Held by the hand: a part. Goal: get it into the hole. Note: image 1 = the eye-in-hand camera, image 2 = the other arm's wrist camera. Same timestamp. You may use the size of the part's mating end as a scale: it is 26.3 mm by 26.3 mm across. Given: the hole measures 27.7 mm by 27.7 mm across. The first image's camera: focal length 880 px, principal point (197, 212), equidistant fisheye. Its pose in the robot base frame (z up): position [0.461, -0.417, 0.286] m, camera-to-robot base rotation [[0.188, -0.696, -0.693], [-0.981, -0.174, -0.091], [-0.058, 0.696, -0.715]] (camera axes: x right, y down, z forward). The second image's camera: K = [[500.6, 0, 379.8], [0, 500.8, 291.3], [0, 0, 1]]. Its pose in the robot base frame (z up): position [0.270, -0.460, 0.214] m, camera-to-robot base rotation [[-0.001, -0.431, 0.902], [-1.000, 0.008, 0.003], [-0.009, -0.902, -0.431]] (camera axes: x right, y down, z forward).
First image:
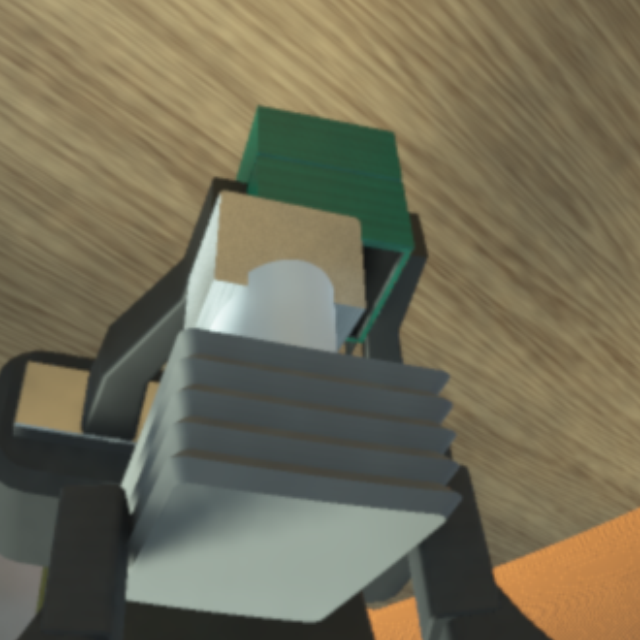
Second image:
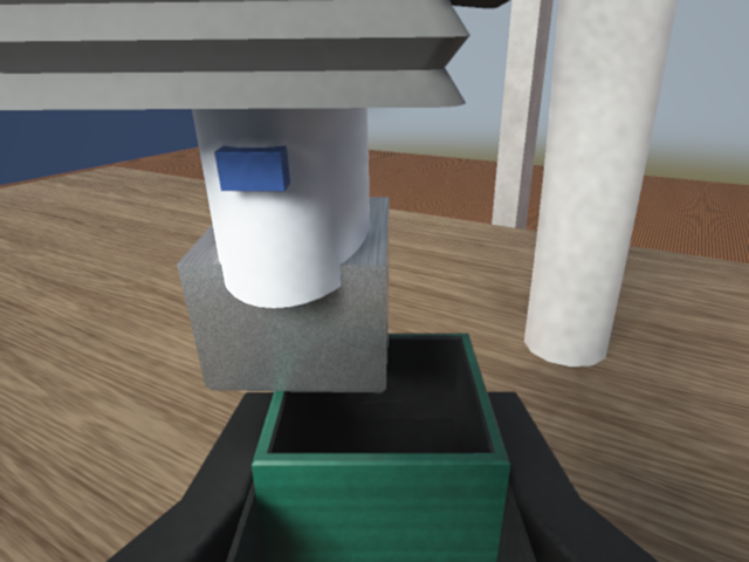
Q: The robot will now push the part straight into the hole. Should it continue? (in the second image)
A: Not yet. Tilt the part's rear end 3° away from the viewer, pivoting on its tip. Shift the part 10.9 mm to the right and 11.7 mm toward the viewer. Then slide it straight in.
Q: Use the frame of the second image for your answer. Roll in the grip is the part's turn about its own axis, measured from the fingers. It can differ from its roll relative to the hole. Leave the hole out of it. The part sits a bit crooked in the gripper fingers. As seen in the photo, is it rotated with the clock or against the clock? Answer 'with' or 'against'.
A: with
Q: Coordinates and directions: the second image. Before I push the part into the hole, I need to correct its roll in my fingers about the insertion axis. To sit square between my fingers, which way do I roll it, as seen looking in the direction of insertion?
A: Counterclockwise
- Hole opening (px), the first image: (314, 287)
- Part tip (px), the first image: (271, 246)
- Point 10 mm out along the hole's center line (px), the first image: (316, 326)
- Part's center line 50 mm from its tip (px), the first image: (264, 487)
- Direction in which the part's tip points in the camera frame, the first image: [0.07, -0.74, 0.67]
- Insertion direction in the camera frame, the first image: [0.05, -0.70, 0.71]
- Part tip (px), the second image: (310, 342)
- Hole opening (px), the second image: (380, 385)
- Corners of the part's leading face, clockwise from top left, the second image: (255, 304), (385, 305), (381, 392), (212, 390)
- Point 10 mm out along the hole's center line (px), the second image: (380, 327)
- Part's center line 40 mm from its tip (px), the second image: (285, 88)
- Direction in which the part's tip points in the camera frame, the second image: [0.01, 0.87, 0.49]
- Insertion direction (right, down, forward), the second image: [0.00, 0.90, 0.43]
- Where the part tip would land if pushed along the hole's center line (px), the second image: (310, 347)
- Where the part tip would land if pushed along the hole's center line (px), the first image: (271, 243)
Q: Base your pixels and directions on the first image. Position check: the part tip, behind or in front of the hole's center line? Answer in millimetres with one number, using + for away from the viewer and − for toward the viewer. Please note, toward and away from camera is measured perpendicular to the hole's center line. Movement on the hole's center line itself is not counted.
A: -13.6
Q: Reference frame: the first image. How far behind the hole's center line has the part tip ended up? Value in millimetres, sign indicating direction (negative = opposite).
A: -13.6
